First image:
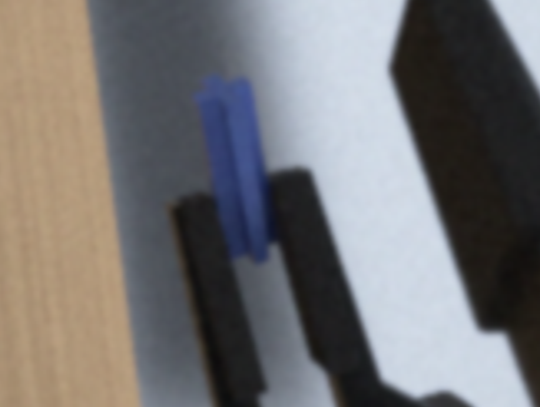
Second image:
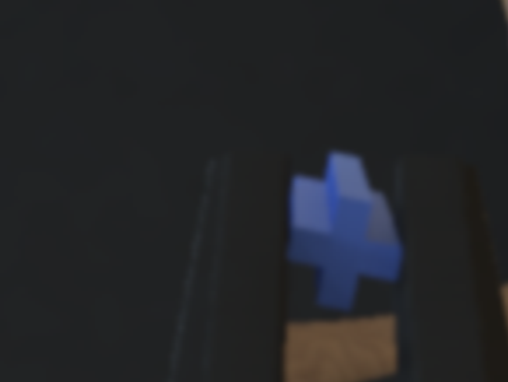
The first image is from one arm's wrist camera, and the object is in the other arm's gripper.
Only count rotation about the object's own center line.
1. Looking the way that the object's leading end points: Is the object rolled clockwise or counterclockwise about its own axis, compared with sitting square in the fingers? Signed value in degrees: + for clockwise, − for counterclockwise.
10
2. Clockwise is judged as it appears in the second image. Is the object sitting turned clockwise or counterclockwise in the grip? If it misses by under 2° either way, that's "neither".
Clockwise
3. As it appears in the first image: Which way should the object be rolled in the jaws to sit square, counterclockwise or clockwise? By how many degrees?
10° clockwise
